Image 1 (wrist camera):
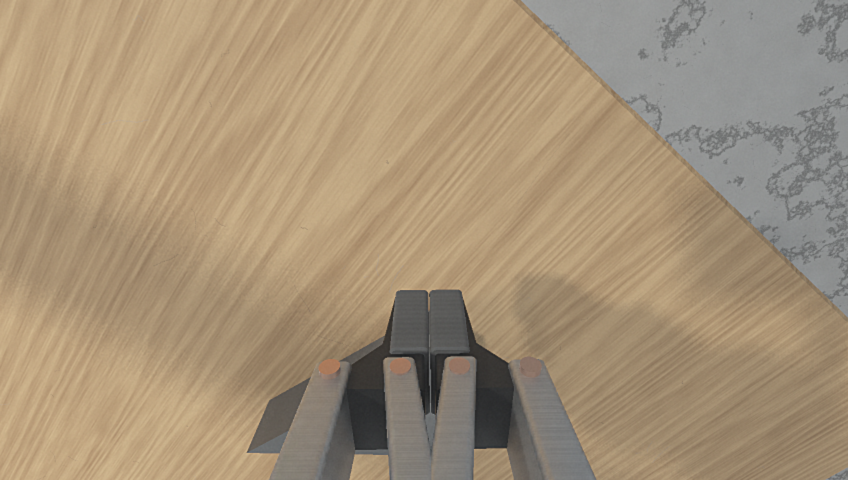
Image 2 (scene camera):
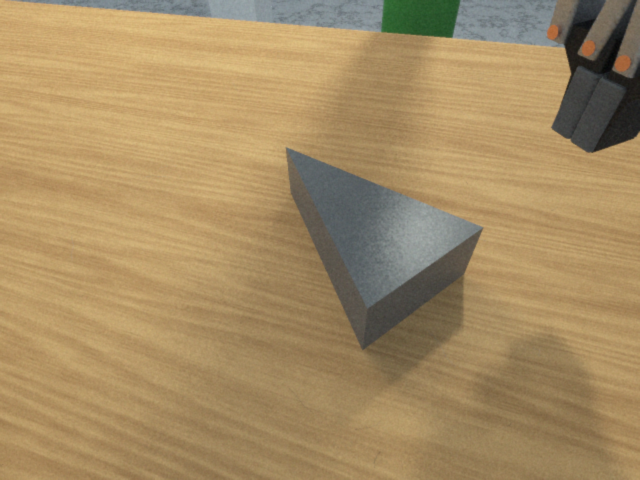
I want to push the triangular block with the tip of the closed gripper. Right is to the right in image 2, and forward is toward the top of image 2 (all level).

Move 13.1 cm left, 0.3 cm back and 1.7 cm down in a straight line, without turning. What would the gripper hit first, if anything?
Nothing
